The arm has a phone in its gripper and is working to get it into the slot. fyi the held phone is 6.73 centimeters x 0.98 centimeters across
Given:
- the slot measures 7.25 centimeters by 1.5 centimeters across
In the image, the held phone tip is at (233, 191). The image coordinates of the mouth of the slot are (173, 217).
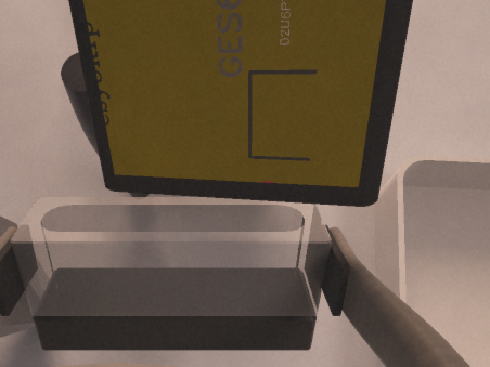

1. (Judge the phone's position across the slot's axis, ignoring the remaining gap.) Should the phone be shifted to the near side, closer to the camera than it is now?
No

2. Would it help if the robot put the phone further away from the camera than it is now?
Yes

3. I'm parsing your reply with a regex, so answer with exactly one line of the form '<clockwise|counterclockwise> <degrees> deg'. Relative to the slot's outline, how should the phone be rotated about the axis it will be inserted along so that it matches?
counterclockwise 14 deg

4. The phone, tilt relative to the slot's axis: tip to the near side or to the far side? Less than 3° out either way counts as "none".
none

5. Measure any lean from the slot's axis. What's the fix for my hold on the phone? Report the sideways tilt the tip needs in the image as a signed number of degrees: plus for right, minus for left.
-3°

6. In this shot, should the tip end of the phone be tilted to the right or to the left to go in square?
It should be tilted to the left.

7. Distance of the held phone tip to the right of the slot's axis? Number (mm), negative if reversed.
16

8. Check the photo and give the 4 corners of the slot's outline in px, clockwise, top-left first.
(50, 204), (298, 204), (308, 231), (34, 231)

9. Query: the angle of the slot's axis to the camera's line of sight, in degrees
61°

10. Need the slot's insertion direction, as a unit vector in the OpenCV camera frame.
[0.00, 0.82, 0.58]

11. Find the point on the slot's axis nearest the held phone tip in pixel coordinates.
(171, 176)

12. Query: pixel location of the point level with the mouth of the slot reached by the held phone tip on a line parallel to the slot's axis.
(231, 233)

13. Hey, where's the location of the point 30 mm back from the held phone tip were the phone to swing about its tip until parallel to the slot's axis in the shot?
(238, 60)
